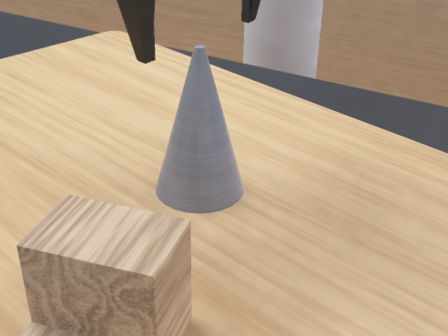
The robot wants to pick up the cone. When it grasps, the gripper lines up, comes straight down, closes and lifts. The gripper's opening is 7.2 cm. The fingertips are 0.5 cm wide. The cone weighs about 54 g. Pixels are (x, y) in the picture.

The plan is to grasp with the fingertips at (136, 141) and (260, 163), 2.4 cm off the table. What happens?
It's held firmly, and lifts cleanly.
